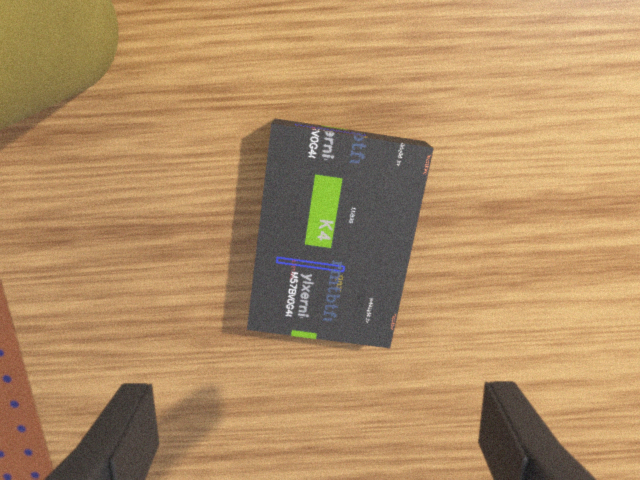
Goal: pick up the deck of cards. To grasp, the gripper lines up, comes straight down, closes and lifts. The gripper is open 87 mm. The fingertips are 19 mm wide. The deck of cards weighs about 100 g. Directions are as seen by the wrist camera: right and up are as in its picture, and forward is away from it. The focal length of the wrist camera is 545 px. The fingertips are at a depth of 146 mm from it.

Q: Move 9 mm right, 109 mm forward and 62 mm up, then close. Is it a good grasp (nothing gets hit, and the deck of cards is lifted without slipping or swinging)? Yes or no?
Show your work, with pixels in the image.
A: Open fingertips: (245, 208) and (431, 207)
Their height above the table: 2 mm
Way in: clear.
The fingers overlap it by 17 mm from their tips.
Width at the pads: 72 mm
Once gripped, the pads press on it about 10° from head-on.
Weight: about 100 g
Center of mass: (334, 237), 12 mm horizontally from the middle of where it's gripped
The pads can hold that.
Answer: Yes
